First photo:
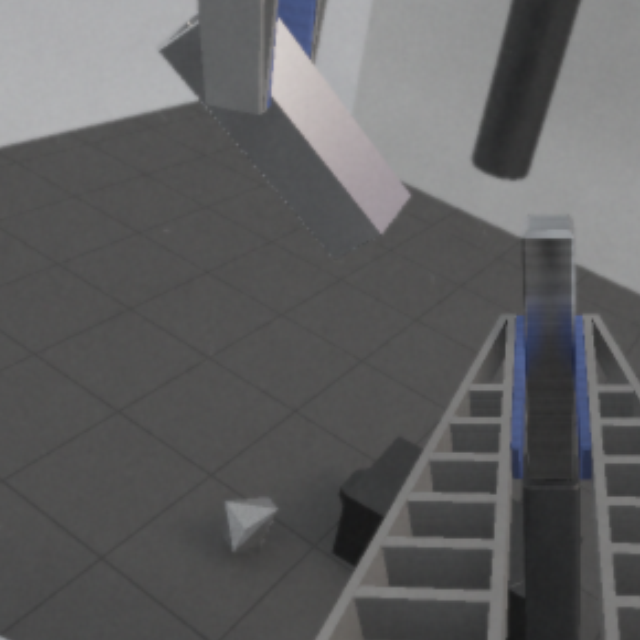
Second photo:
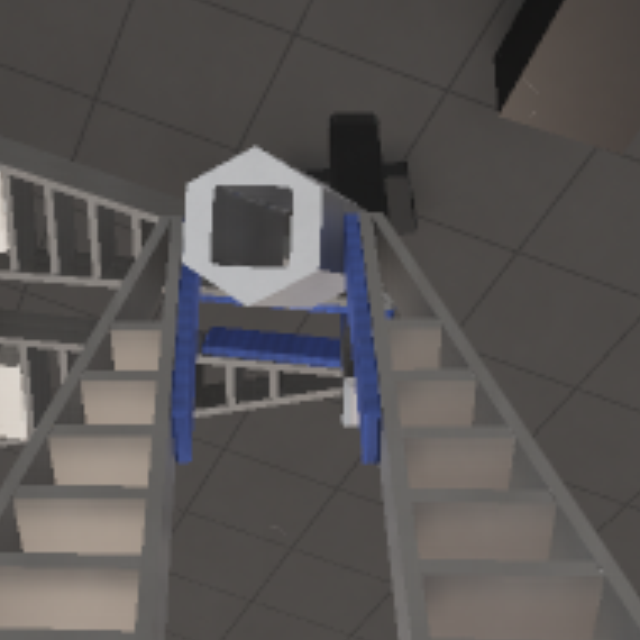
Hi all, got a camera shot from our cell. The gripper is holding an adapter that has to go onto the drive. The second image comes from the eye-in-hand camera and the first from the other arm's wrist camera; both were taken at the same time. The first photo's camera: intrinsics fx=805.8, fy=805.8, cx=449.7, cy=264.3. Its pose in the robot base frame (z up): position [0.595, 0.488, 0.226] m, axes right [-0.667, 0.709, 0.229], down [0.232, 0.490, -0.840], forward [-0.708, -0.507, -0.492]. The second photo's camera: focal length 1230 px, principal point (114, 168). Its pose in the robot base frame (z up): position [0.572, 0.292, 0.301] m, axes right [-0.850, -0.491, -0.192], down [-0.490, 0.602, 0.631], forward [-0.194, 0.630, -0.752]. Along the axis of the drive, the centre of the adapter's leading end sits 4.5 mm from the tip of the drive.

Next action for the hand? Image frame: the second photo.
Swing the adapter's tail end 9.1° right and 28.5° away from the camera, pivoting on its leading end. Move the adapter 8 mm right and 32 mm away from the camera. Then slide it straight on.
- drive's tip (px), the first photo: (548, 222)
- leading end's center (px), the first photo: (365, 221)
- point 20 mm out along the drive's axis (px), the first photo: (546, 114)
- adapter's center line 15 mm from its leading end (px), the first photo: (313, 155)
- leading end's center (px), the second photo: (315, 243)
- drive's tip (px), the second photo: (372, 406)
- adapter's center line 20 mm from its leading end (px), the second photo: (289, 236)
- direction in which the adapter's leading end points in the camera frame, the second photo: [0.34, 0.11, 0.94]
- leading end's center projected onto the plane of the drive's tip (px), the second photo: (315, 231)
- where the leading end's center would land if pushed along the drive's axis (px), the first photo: (368, 244)
